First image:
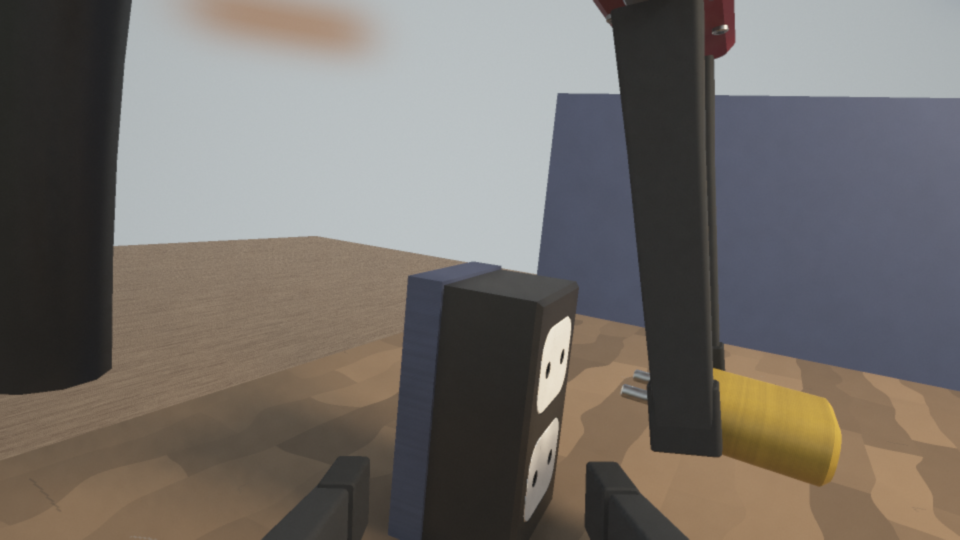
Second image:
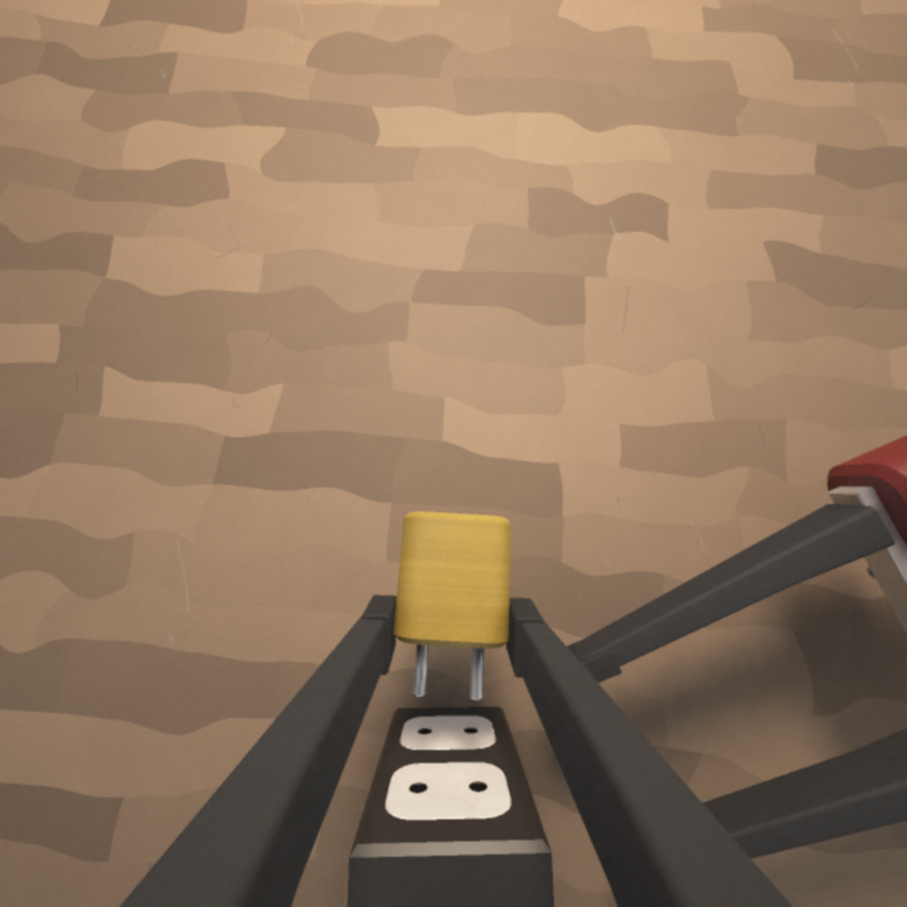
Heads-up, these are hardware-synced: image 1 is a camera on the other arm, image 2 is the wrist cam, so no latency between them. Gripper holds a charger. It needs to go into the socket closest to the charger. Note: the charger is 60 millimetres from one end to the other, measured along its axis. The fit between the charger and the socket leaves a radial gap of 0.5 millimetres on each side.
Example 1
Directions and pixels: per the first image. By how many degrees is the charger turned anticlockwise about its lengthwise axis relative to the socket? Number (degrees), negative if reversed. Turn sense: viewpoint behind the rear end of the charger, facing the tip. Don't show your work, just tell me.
0
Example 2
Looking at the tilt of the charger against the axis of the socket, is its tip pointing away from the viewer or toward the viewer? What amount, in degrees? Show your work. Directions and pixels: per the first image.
Tip at [628, 382]
50 mm back along its center line: [792, 430]
If it were straight, that would be at [793, 418]
The difference has a component of 1.4 px toward the viewer
At about 0.59 px/mm, that's 1.4 / 0.59 = 2.4 mm
Its rear end leans asin(2.4 / 50) = 3° that way, so its tip points away from the viewer
Answer: 3° away
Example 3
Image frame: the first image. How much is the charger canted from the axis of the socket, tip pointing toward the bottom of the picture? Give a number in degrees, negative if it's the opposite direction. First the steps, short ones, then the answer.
Tip at [628, 382]
50 mm back along its center line: [792, 430]
If it were straight, that would be at [793, 418]
The difference has a component of 12.0 px toward the bottom of the picture
At about 3.32 px/mm, that's 12.0 / 3.32 = 3.6 mm
Its rear end leans asin(3.6 / 50) = 4° that way, so its tip points toward the top of the picture
Answer: -4
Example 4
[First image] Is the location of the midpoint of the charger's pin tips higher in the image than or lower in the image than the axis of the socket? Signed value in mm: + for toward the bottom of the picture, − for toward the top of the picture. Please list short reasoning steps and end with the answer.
Tip at [628, 382], socket at [555, 363]
Gap along the axis ≈ 25.9 mm
Pushed straight in, it lands at [555, 365]
Its miss has a component of 2.8 px toward the bottom of the picture
Scale that way ≈ 2.81 px/mm
Offset = 2.8 / 2.81 = 1.0 mm
Answer: 1.0
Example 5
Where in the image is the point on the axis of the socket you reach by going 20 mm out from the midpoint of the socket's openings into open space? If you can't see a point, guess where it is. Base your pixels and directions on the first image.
[611, 375]
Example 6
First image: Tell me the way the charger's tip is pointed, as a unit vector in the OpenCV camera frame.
[-0.88, -0.21, 0.43]
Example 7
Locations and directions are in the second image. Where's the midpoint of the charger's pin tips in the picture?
[447, 696]
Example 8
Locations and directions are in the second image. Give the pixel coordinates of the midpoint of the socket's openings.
[448, 787]
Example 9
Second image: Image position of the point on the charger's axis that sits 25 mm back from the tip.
[452, 616]
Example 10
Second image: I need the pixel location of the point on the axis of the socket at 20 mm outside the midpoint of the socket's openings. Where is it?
[447, 717]
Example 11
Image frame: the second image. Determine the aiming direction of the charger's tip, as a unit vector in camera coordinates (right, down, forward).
[-0.06, 0.96, -0.26]
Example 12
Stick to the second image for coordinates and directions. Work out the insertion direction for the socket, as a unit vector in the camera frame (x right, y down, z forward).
[0.01, 0.98, -0.20]
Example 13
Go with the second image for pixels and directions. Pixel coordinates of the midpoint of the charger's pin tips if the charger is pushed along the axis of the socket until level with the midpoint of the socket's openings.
[448, 785]
